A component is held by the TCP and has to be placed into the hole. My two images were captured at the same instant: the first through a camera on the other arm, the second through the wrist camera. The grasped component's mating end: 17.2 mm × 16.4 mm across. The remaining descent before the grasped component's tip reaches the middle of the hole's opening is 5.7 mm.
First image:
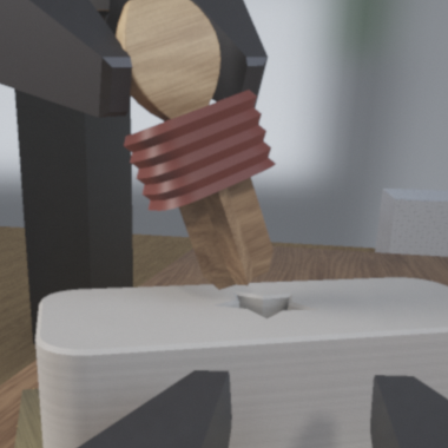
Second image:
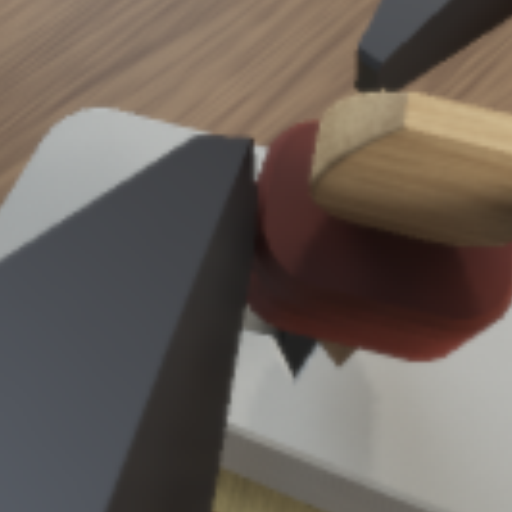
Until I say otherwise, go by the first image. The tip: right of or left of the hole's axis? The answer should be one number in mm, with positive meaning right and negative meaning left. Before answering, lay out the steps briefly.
Tip at (241,278), hole at (264,303)
Gap along the axis ≈ 5.7 mm
Pushed straight in, it lands at (240,301)
Its miss has a component of 23.5 px left
Scale that way ≈ 4.18 px/mm
Offset = 23.5 / 4.18 = 5.6 mm
Answer: -5.6
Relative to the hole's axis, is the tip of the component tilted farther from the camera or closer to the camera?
Farther
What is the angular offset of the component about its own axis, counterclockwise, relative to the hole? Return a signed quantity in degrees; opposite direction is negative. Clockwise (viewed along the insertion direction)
11
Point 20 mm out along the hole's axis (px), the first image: (269,219)
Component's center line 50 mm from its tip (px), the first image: (169,60)
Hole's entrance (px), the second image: (298,303)
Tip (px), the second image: (321,309)
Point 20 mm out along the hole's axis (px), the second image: (274,240)
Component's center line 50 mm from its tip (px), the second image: (421,176)
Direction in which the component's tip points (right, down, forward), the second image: [-0.09, 0.50, 0.86]
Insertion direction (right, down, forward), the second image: [0.23, 0.62, 0.75]
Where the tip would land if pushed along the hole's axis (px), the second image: (326,325)
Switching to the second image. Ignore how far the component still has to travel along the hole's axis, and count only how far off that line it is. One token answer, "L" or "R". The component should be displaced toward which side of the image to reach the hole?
L
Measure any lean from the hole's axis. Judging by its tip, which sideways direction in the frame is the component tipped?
Left
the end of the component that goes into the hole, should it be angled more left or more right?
right
